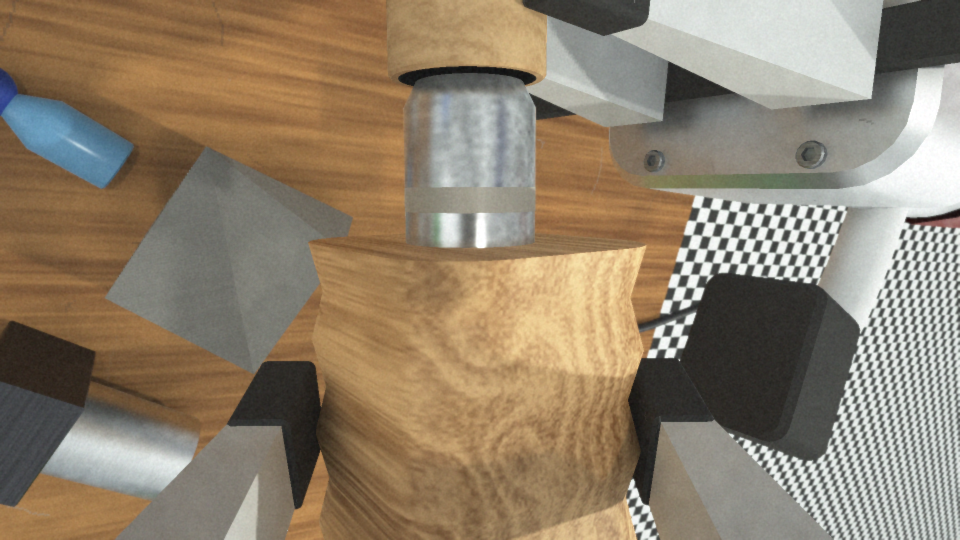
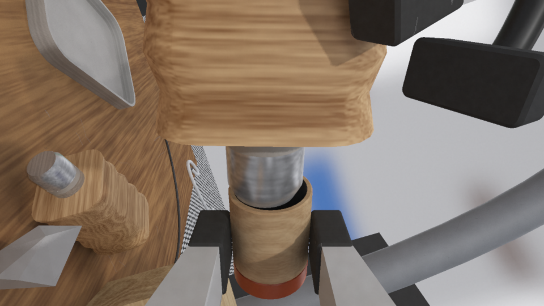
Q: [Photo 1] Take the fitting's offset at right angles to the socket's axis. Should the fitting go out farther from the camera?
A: No
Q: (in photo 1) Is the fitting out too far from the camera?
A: Yes
